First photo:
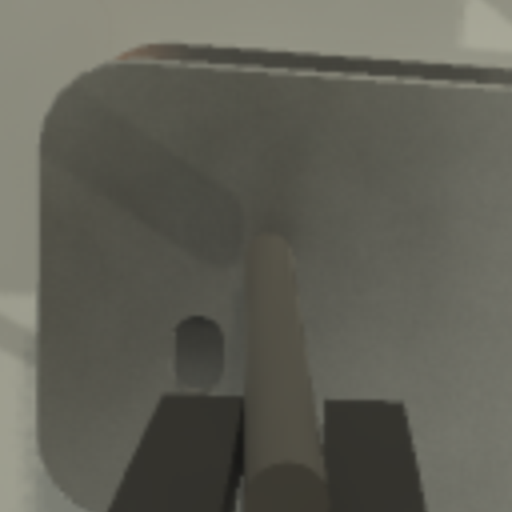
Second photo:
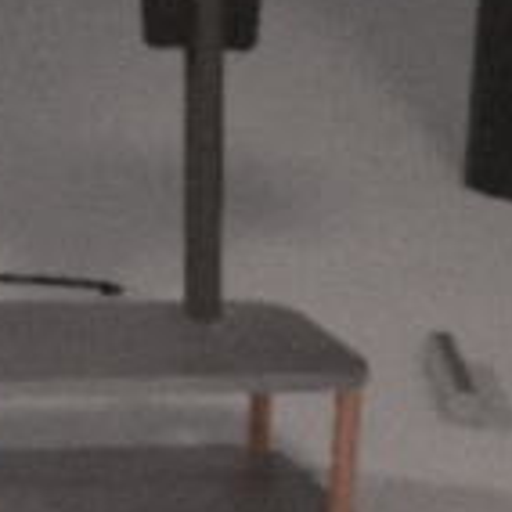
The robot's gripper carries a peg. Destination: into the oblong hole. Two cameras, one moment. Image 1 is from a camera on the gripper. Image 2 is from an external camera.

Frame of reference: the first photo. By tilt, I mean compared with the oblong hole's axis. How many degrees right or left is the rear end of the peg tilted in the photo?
4° right.

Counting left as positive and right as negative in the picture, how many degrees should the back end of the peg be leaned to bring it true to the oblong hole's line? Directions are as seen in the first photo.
4°

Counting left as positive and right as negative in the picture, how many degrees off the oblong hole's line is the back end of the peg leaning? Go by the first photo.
-4°

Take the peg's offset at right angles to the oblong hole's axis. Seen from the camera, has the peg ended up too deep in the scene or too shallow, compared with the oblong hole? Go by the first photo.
Too shallow

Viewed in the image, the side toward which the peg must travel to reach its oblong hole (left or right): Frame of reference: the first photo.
Left
